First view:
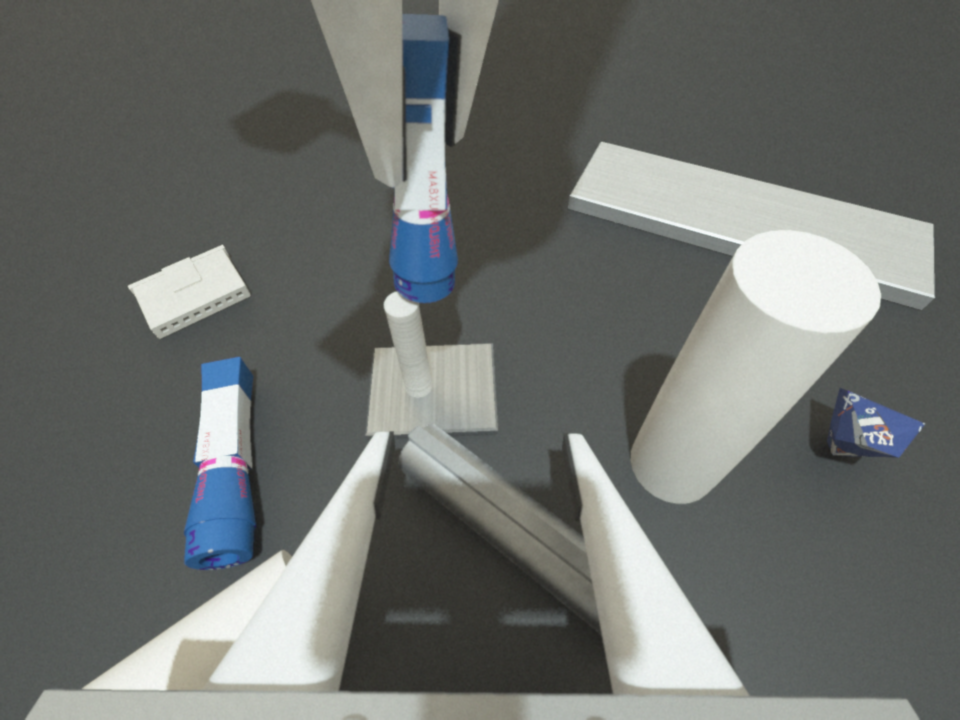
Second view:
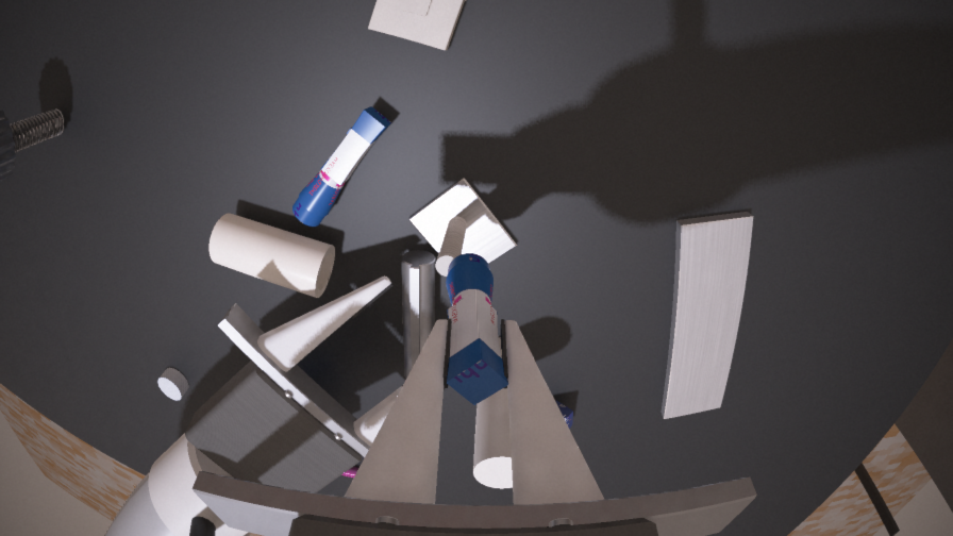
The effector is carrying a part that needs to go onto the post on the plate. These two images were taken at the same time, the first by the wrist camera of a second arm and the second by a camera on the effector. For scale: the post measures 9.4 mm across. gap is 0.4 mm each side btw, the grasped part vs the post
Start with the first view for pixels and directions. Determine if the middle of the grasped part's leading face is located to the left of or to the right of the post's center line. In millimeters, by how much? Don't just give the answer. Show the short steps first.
Leading end at (424, 282), post at (401, 303)
Gap along the axis ≈ 1.6 mm
Pushed straight on, it lands at (425, 286)
Its miss has a component of 26.8 px to the right
Scale that way ≈ 3.6 px/mm
Offset = 26.8 / 3.6 = 7.4 mm
=> Right, 7.4 mm
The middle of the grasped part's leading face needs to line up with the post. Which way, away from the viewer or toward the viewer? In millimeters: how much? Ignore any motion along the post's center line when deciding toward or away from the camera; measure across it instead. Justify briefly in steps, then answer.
The first view: leading end at (424, 282), post at (401, 303)
The second view: leading end at (469, 271), post at (447, 266)
Let g be the gap along the axis, d the offset away from the first view's camera, and s the offset to the right in the first view
s ≈ 7.4 mm
In the first view it looks 4.6 mm out along the axis: 0.66 g + 0.75 d - 0.03 s = 4.6
In the second view it looks 0.0 mm out along the axis: 0.48 g - 0.77 d + 0.42 s = 0.0
Solving: g = 1.6 mm, d = 5.0 mm
=> Toward, 5.0 mm
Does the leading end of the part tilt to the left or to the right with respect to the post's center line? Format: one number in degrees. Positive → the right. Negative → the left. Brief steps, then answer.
Leading end at (424, 282)
50 mm back along its center line: (417, 101)
If it were straight, that would be at (399, 112)
The difference has a component of 20.6 px to the right
At about 4.9 px/mm, that's 20.6 / 4.9 = 4.2 mm
Its tail end leans asin(4.2 / 50) = 5° that way, so its leading end points to the left
=> -5
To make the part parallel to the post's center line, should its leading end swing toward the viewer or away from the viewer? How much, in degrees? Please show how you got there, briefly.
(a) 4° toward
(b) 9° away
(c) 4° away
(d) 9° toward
Leading end at (424, 282)
50 mm back along its center line: (417, 101)
If it were straight, that would be at (399, 112)
The difference has a component of 9.4 px away from the viewer
At about 2.71 px/mm, that's 9.4 / 2.71 = 3.5 mm
Its tail end leans asin(3.5 / 50) = 4° that way, so its leading end points toward the viewer
=> c
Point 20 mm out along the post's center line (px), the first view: (389, 250)
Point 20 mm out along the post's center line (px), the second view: (440, 292)
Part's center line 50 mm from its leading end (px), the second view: (475, 352)
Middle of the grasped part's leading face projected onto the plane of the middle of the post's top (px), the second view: (469, 269)
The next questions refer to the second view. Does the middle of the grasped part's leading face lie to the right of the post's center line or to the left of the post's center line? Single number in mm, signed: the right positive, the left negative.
+9.0
